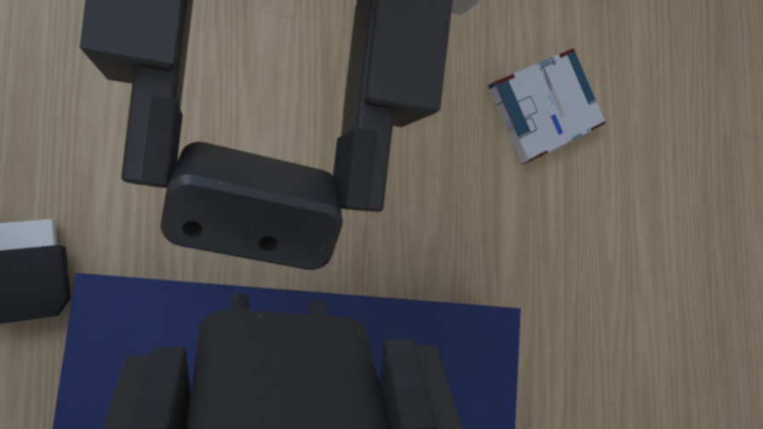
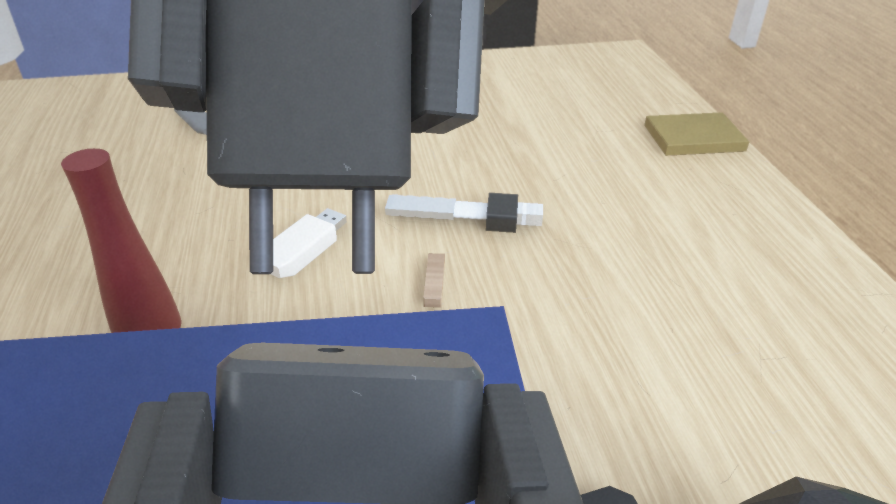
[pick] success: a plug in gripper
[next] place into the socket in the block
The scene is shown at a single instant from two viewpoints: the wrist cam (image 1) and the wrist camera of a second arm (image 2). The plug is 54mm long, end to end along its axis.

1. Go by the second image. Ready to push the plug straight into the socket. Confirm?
No. Swing the plug's back end 2.8 degrees right, pivoting on its tip. Roll it 4.7 degrees clockwise, as seen from its back end. Shift the plug 13.7 mm right and 8.7 mm toward the camera. Then slide it straight in.
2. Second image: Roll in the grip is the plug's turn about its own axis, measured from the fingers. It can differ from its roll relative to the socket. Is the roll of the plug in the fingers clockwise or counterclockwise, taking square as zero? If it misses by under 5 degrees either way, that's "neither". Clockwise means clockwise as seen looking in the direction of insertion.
clockwise
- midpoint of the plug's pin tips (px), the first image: (278, 301)
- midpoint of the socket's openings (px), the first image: (230, 236)
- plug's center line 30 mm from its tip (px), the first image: (284, 392)
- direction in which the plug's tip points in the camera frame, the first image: [-0.19, -0.49, 0.85]
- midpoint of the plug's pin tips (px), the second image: (313, 273)
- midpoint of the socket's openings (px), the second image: (384, 352)
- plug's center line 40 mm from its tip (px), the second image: (312, 59)
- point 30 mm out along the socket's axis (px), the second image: (392, 185)
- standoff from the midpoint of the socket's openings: 13.1 mm
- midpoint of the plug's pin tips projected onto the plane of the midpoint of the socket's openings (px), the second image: (309, 342)
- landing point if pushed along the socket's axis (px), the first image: (279, 270)
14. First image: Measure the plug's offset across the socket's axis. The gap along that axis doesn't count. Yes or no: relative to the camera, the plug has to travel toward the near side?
Yes
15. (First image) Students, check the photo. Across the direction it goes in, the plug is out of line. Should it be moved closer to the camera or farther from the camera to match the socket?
Closer
